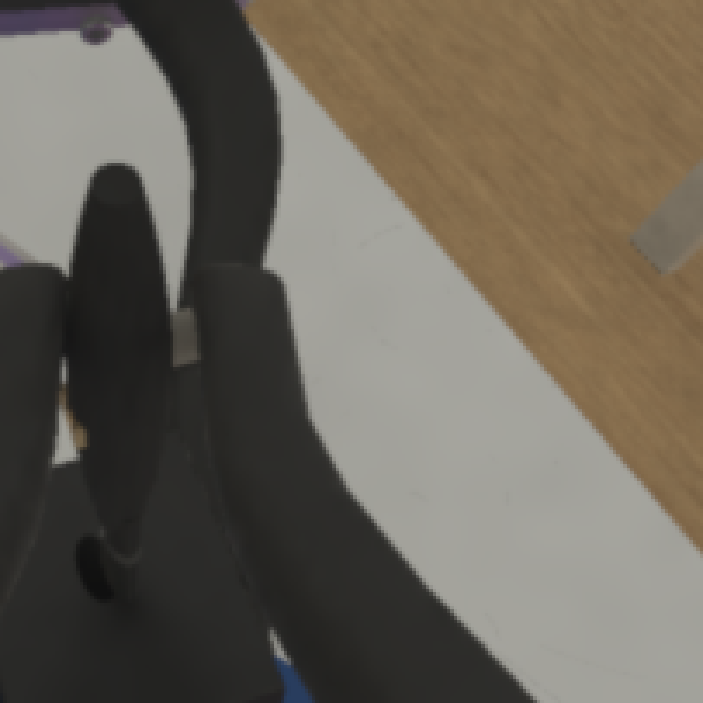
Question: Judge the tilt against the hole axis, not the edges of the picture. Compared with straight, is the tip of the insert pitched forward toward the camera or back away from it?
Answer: The tip is pitched forward toward the camera.
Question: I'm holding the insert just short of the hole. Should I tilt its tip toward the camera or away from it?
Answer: Away from the camera.
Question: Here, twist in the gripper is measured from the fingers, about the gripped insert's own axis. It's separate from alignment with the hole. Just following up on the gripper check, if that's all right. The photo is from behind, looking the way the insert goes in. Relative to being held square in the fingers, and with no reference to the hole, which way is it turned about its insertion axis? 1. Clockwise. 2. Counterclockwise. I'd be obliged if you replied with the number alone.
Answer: 2
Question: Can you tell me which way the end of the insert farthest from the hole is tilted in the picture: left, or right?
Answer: Left
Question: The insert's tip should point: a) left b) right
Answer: a
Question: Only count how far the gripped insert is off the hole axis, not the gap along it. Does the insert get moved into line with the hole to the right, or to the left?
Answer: left
